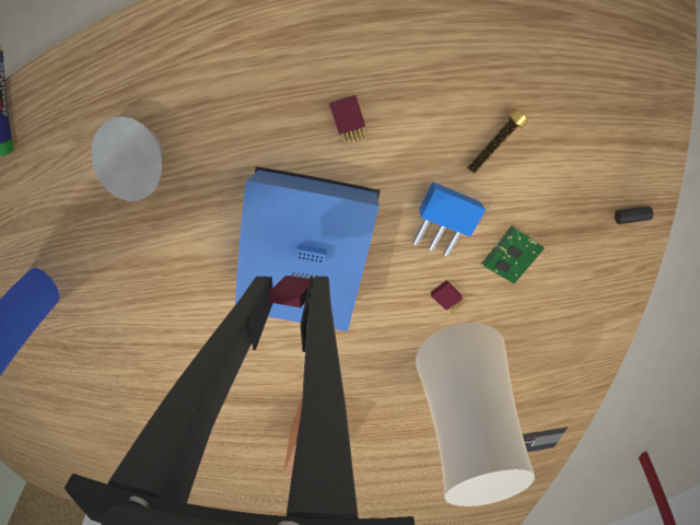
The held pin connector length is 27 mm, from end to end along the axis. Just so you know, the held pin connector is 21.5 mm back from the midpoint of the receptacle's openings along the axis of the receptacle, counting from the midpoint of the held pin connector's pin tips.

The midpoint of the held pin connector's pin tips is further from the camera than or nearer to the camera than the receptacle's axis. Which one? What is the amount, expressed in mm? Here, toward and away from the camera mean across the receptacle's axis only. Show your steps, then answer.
Tip at (305, 276), receptacle at (310, 257)
Gap along the axis ≈ 21.5 mm
Pushed straight in, it lands at (310, 259)
Its miss has a component of 1.6 px further from the camera
Scale that way ≈ 1.54 px/mm
Offset = 1.6 / 1.54 = 1.0 mm
Answer: 1.0 mm further
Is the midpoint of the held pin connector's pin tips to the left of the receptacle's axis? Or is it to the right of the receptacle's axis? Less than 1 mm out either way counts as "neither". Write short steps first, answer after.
Tip at (305, 276), receptacle at (310, 257)
Gap along the axis ≈ 21.5 mm
Pushed straight in, it lands at (310, 259)
Its miss has a component of 0.0 px to the left
Scale that way ≈ 1.71 px/mm
Offset = 0.0 / 1.71 = 0.0 mm
Answer: neither
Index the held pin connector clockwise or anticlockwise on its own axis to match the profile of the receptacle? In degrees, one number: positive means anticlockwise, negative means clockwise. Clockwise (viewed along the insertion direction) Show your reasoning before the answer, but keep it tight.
Across its tip, its midline runs from (294, 274) to (316, 277)
Matched to the receptacle, that would run from (295, 272) to (316, 279)
So it's rolled about 12° anticlockwise
Answer: -12
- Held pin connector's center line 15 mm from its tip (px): (294, 288)
